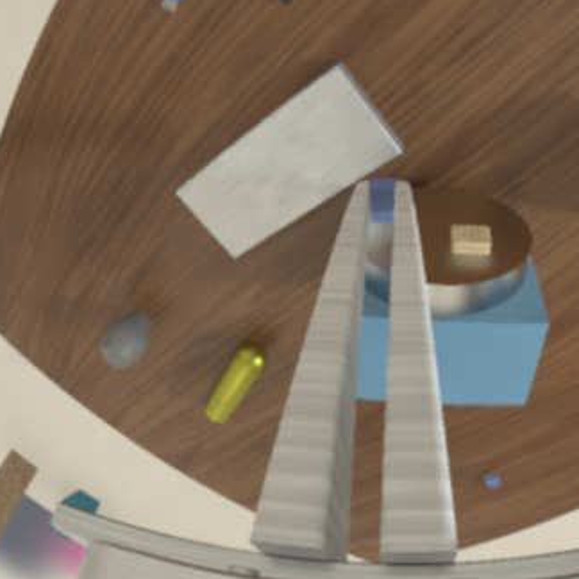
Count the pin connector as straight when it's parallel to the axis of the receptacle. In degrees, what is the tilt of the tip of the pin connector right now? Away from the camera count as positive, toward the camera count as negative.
+6°
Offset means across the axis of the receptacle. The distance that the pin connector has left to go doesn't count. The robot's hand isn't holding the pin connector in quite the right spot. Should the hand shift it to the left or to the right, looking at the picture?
It should shift it to the right.
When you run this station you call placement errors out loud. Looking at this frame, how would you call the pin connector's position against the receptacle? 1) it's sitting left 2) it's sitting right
1
